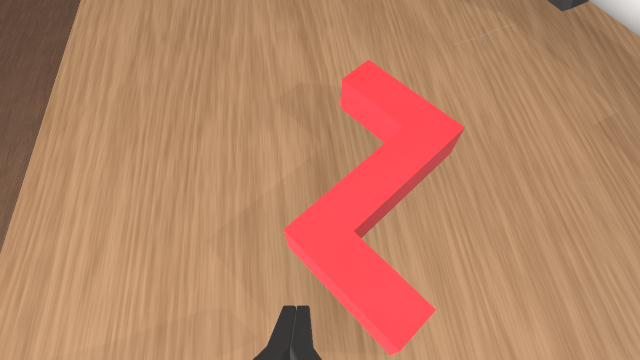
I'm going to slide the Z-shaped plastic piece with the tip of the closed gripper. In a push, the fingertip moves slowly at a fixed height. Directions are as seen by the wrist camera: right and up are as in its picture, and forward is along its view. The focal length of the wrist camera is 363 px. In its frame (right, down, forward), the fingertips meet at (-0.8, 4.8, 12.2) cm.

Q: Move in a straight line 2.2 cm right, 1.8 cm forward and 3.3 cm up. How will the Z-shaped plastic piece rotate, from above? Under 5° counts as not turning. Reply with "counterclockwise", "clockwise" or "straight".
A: straight
